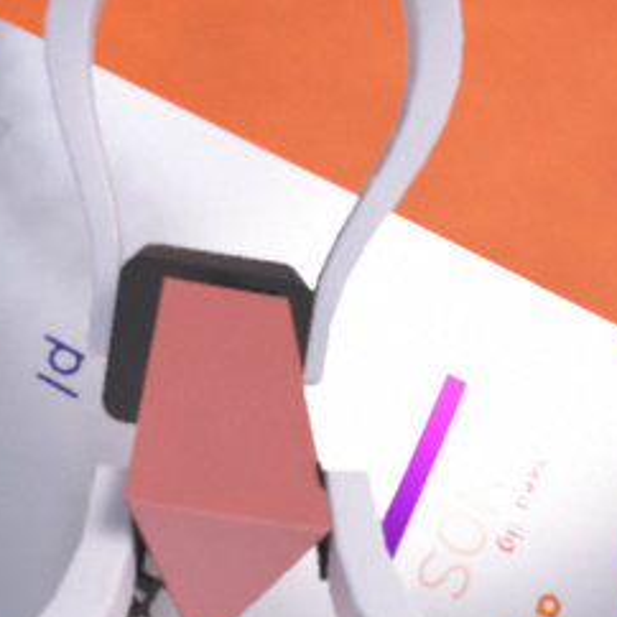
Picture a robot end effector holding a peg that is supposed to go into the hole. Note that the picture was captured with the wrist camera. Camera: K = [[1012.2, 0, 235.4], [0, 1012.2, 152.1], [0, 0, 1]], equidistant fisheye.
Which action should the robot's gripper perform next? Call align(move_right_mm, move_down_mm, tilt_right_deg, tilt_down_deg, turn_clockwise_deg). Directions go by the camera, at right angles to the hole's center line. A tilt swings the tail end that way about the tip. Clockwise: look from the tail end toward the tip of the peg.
align(-0.6, 2.8, 0, -11, -2)

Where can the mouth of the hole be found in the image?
(217,317)

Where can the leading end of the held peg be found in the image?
(220,320)

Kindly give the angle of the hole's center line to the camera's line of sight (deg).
8 deg

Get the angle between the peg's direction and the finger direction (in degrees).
9 deg

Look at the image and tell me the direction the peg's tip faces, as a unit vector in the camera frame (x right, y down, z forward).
[-0.01, -0.17, 0.98]

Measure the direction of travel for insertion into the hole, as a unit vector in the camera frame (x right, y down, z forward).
[-0.02, 0.02, 1.00]

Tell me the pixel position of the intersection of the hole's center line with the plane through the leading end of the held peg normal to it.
(217,333)
